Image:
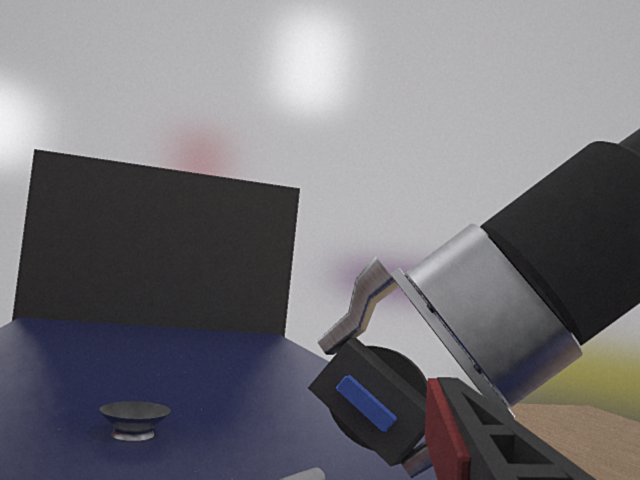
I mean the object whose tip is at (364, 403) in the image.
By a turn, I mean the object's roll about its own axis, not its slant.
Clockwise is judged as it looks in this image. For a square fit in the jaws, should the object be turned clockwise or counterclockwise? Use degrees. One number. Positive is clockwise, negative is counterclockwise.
13.2

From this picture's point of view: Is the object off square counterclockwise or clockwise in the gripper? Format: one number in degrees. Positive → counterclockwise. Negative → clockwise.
13.2

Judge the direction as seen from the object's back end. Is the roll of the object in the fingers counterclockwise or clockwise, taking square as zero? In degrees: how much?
13.2° clockwise

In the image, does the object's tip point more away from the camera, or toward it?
Toward

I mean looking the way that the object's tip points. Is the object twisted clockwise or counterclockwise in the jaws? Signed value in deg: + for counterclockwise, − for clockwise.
-13.2
